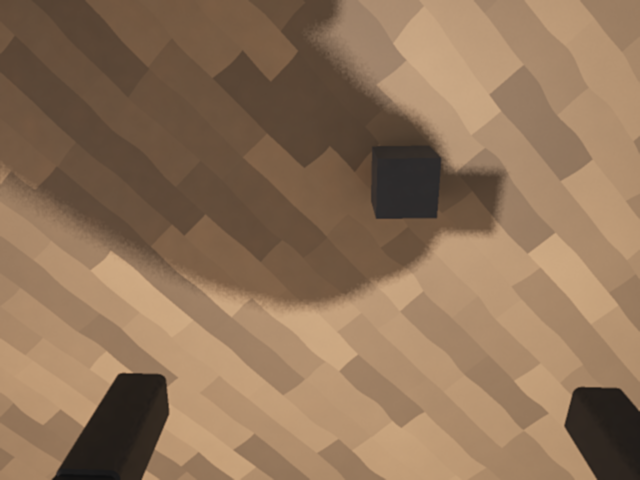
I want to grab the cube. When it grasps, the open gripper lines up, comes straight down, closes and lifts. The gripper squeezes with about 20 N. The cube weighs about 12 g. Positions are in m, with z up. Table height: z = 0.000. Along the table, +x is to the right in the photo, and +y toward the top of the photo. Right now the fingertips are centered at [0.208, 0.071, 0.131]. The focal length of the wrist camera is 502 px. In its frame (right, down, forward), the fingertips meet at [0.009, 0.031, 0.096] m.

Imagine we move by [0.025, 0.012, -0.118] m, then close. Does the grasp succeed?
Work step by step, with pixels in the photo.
Open fingertips: [314, 177] and [503, 183]
Their height above the table: 0.013 m
Way in: clear.
The fingers overlap it by 0.011 m from their tips.
Width at the pads: 0.023 m
Once gripped, the pads press on it head-on.
Weight: about 12 g
Center of mass: [403, 181], 0.001 m horizontally from the middle of where it's gripped
The pads can hold that.
Answer: Yes
